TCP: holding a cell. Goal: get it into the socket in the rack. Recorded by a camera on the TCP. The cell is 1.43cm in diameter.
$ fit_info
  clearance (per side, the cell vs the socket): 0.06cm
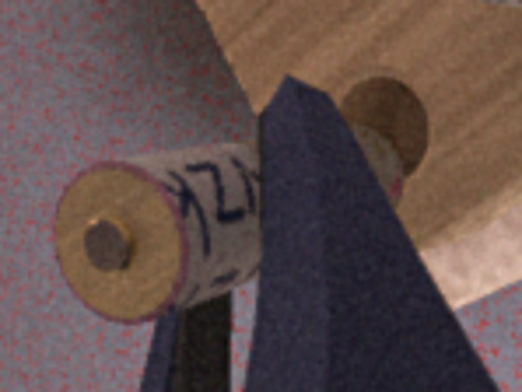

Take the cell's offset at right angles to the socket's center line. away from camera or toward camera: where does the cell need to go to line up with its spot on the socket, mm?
away from camera, 1.7 mm
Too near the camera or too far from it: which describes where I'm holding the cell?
Too near the camera.
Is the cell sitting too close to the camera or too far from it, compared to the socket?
Too close
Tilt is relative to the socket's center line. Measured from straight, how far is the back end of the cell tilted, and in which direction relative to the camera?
9.1°, toward the camera
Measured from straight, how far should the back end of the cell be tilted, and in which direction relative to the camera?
9.1°, away from the camera
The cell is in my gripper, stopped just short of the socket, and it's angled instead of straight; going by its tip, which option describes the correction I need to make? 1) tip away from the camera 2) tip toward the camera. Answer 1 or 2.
2
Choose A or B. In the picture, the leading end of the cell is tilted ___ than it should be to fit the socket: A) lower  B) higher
B
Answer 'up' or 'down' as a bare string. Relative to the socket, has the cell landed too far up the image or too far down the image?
down
